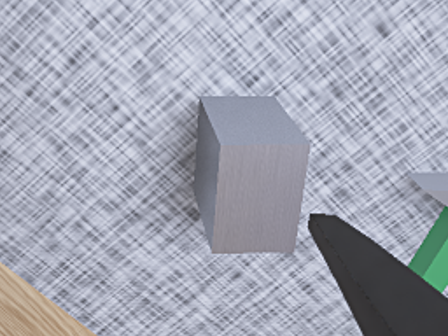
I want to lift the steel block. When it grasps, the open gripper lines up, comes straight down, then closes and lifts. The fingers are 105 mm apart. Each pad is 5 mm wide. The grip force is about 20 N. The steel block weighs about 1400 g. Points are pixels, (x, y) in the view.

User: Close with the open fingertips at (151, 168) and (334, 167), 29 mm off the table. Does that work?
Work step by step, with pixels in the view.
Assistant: Way in: clear.
The fingers overlap it by 34 mm from their tips.
Width at the pads: 44 mm
Once gripped, the pads press on it head-on.
Weight: about 1400 g
Center of mass: (244, 170), 1 mm horizontally from the middle of where it's gripped
The pads can hold that.
Answer: Yes.
